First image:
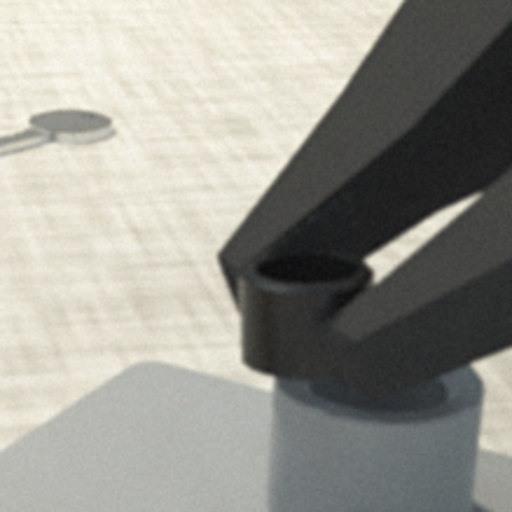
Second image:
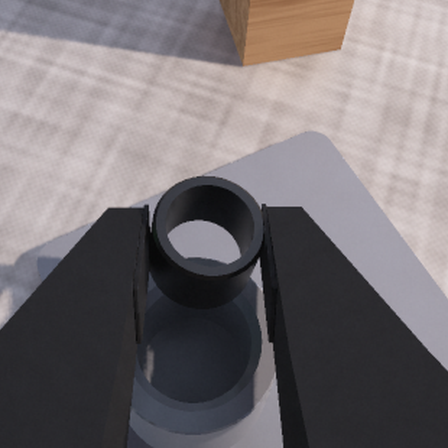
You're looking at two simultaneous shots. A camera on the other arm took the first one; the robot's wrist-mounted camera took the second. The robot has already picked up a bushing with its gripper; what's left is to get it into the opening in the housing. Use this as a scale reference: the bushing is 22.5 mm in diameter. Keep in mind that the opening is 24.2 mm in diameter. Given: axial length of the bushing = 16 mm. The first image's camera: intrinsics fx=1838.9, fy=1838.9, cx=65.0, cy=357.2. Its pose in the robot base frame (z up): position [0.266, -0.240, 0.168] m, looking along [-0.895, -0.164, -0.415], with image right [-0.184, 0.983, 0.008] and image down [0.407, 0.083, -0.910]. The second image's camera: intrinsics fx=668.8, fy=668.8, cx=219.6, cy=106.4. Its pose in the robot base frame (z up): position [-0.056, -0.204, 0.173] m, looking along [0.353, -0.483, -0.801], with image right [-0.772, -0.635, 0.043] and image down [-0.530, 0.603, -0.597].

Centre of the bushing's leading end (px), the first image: [307, 357]
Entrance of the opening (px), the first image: [378, 377]
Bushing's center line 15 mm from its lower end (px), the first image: [307, 272]
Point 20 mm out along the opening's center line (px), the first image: [387, 270]
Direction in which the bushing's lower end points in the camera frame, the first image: [0.04, 0.94, 0.33]
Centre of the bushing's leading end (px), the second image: [200, 257]
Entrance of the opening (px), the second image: [194, 338]
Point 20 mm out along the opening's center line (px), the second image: [195, 303]
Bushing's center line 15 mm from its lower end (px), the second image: [209, 225]
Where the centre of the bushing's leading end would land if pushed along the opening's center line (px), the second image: [200, 269]
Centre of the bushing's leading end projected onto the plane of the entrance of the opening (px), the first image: [304, 392]
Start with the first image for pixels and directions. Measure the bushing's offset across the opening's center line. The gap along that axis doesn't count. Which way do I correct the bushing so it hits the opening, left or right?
right
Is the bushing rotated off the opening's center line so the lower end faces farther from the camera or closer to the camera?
Closer
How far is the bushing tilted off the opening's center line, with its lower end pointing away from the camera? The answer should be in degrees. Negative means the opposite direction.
-4
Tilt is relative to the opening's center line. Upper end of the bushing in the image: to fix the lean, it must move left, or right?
right
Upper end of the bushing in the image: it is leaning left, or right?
left
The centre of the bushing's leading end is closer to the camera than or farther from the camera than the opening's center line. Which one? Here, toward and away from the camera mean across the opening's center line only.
Closer
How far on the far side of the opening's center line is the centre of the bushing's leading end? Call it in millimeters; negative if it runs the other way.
-8.6
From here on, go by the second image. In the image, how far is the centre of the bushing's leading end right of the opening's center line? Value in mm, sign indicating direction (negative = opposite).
+0.6
